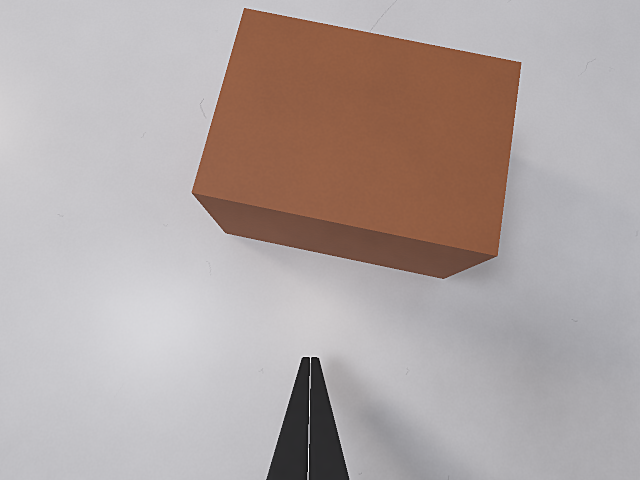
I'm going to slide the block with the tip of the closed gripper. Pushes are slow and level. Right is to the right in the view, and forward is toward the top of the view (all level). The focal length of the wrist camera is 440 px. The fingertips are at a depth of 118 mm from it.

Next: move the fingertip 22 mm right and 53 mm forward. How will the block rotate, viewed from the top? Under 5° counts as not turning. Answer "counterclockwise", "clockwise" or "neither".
counterclockwise

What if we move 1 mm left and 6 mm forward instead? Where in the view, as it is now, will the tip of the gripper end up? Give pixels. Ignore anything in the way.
(305, 346)

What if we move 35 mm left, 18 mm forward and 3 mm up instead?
(178, 300)
